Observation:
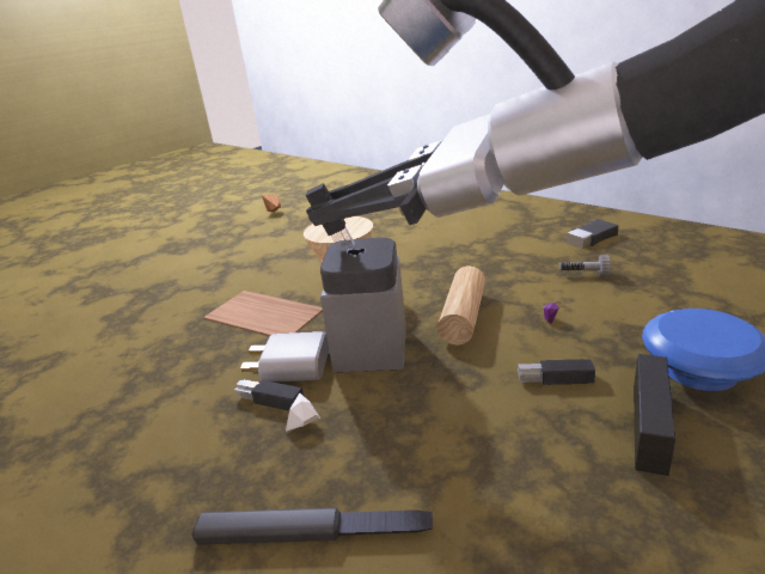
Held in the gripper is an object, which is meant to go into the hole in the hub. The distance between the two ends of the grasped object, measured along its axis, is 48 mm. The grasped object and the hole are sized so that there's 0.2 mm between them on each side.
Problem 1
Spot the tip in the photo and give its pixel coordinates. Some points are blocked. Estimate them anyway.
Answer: x=347, y=247
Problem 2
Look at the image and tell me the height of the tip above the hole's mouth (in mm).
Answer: 3.0
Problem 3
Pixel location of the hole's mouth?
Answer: x=356, y=251
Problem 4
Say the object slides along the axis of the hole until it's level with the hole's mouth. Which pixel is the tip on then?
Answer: x=347, y=251
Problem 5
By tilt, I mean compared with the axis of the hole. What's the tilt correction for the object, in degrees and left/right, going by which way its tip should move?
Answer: 20° left
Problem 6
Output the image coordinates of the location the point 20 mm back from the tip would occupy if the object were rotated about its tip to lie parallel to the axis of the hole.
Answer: x=343, y=221
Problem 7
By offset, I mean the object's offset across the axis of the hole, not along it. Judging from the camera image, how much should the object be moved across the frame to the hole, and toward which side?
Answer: 5.9 mm toward the right
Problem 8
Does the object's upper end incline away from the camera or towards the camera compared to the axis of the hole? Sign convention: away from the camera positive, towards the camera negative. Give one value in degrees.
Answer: 2
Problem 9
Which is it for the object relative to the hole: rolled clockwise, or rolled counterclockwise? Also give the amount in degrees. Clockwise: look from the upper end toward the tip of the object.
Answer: Can't tell exactly from this view: probably between 18° clockwise and 17° counterclockwise. I'd look again from closer, or from another side.
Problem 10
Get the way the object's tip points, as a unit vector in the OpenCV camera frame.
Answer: [0.44, 0.80, 0.41]
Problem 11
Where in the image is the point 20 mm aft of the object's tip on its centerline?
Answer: x=334, y=223
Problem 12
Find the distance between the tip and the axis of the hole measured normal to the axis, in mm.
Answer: 6.4
